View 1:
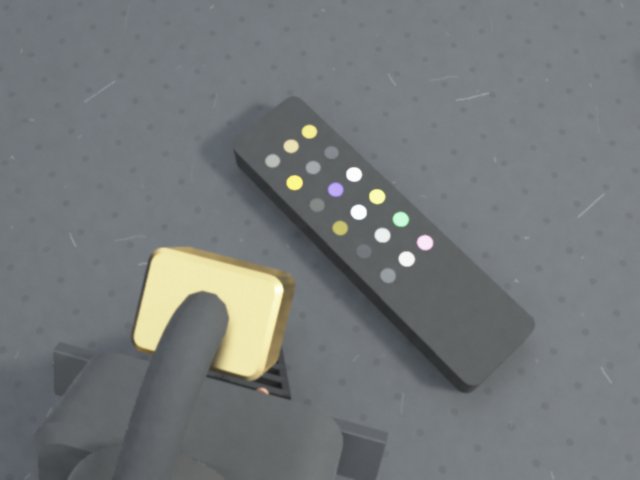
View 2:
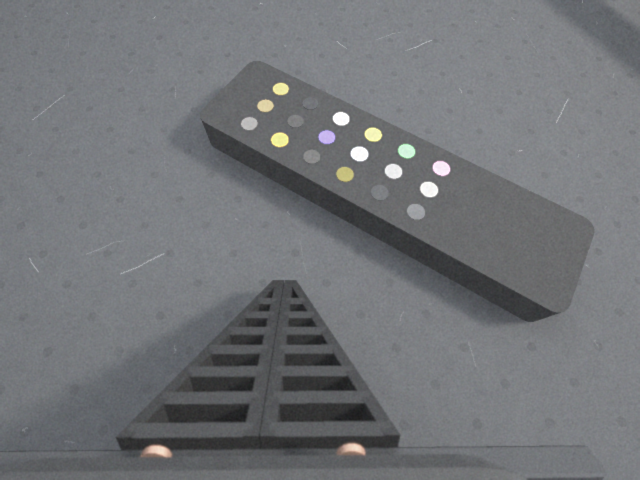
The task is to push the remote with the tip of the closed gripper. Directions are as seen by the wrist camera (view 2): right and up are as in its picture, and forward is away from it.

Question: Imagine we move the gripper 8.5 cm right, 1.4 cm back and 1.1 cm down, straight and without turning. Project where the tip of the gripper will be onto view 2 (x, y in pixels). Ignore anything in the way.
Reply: (538, 327)

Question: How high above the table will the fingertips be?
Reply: 2.1 cm

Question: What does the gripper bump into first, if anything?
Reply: Nothing

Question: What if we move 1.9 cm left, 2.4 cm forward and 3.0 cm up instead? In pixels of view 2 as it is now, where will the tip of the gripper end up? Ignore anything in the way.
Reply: (247, 213)
